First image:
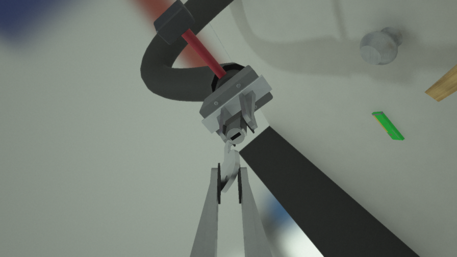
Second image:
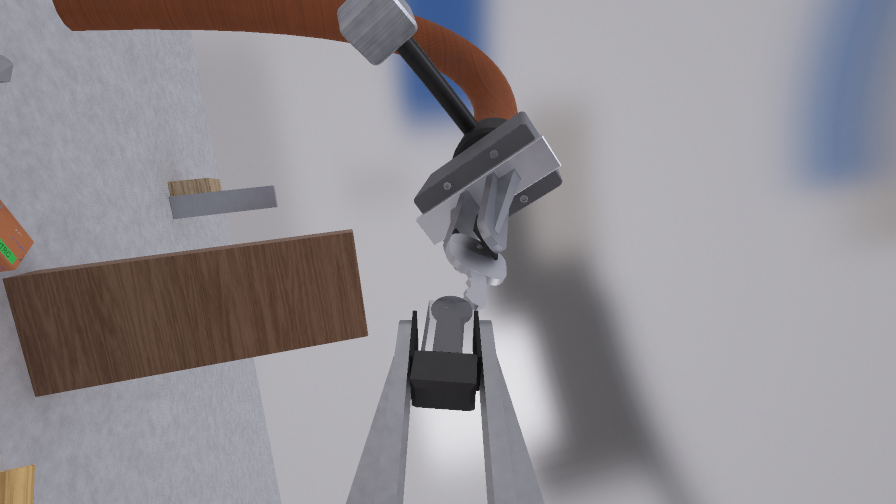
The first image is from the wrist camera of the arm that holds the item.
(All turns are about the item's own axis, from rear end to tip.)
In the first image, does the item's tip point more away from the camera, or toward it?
Away

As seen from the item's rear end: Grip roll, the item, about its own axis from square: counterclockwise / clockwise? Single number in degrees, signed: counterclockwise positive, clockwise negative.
-27.4
